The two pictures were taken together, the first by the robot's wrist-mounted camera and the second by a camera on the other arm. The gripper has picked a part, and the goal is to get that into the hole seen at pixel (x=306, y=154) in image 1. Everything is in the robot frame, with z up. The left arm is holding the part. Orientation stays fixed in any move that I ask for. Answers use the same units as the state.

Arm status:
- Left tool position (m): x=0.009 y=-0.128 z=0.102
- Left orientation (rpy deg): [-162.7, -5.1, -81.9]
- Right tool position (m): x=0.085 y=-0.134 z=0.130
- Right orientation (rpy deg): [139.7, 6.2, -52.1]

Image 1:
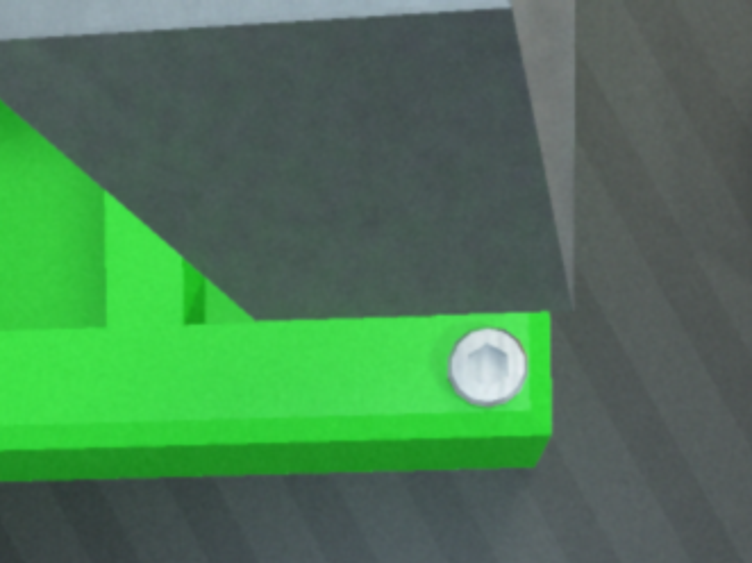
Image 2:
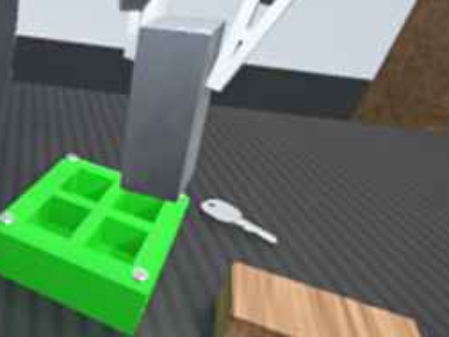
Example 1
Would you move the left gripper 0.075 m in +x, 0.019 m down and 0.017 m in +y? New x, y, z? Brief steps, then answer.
Now at x=0.009 y=-0.128 z=0.102
Move by x=0.075 y=0.017 z=-0.019
x: 0.009 + 0.075 = 0.084
y: -0.128 + 0.017 = -0.111
z: 0.102 - 0.019 = 0.083
So: x=0.084 y=-0.111 z=0.083
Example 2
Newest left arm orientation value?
[-162.7, -5.1, -81.9]
